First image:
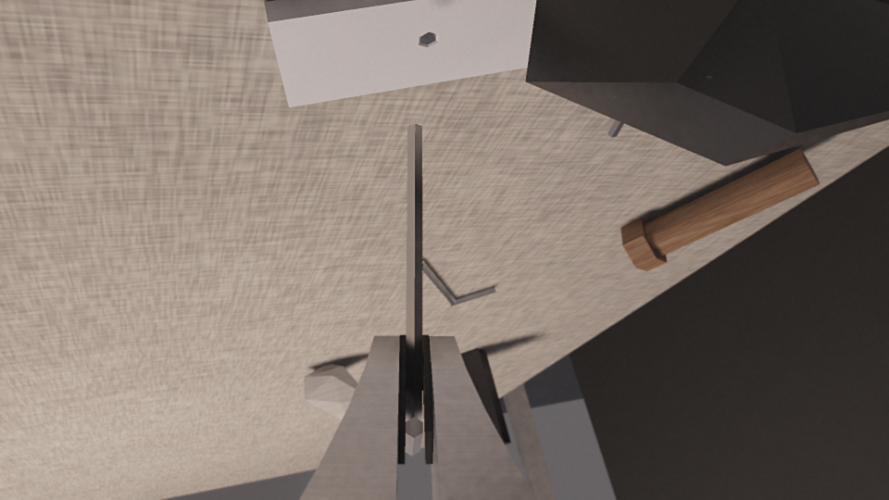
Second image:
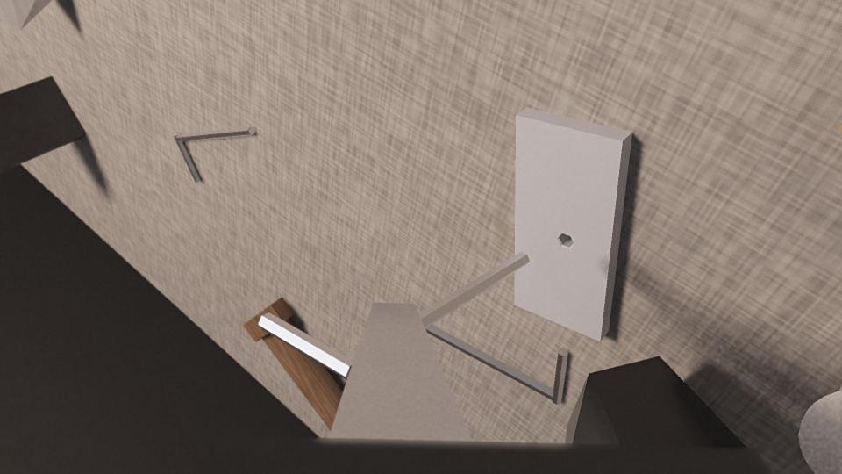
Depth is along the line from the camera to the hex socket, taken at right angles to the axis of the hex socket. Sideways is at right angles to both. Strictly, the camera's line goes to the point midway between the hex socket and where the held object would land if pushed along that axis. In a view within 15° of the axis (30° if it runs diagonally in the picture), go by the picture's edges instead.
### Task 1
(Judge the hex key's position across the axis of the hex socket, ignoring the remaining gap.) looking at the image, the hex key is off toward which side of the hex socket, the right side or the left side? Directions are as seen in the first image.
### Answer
the left side
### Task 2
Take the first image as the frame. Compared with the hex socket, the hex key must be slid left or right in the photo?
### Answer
Right
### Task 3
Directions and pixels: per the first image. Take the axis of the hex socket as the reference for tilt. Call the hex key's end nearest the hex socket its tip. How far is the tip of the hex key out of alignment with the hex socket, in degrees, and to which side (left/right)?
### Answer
12.7 degrees, right
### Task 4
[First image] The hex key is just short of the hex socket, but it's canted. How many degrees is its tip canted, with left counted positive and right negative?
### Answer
-12.7°
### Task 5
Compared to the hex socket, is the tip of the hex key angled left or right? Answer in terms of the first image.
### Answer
Right.
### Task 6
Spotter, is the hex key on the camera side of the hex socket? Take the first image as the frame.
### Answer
Yes
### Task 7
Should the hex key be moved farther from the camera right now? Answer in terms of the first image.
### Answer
Yes
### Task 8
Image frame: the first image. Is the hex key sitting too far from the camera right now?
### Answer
No
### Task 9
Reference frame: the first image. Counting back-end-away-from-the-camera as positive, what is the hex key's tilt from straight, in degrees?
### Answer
-2.5 degrees
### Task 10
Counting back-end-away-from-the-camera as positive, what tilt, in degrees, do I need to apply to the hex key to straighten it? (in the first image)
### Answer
2.5 degrees
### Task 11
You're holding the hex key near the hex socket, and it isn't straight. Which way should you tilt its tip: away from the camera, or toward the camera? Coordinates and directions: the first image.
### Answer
toward
